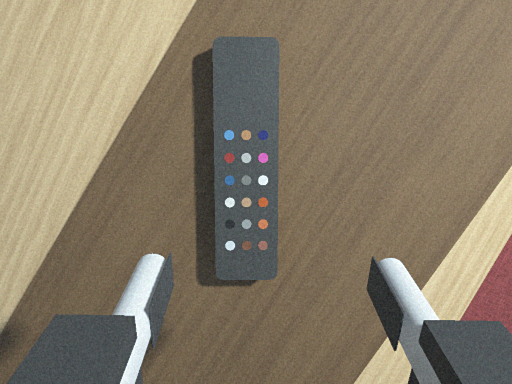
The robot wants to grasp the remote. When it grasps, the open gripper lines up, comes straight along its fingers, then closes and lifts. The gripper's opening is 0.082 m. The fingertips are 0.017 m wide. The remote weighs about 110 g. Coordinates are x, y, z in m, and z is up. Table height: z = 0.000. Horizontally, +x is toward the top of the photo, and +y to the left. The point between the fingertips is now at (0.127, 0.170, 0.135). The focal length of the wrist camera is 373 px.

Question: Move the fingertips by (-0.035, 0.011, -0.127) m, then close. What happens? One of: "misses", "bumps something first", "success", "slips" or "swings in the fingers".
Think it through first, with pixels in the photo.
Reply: Open fingertips: (193, 257) and (300, 259)
Their height above the table: 0.008 m
Way in: clear.
The fingers overlap it by 0.013 m from their tips.
Width at the pads: 0.045 m
Once gripped, the pads press on it head-on.
Weight: about 110 g
Center of mass: (246, 162)
The pads can hold that.
Answer: success

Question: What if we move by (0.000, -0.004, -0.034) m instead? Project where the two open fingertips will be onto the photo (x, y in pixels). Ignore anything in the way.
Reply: (194, 247) and (356, 250)

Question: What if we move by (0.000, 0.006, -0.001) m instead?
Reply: (159, 269) and (355, 272)

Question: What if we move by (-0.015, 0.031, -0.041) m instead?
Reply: (130, 270) and (285, 272)

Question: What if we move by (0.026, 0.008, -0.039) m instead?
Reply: (172, 195) and (332, 198)

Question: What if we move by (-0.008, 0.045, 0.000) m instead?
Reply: (65, 289) and (261, 292)

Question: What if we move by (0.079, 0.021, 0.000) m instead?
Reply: (112, 74) and (323, 79)

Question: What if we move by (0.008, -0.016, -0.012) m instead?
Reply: (214, 243) and (396, 246)

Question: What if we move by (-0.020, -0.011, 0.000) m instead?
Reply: (200, 314) and (393, 317)
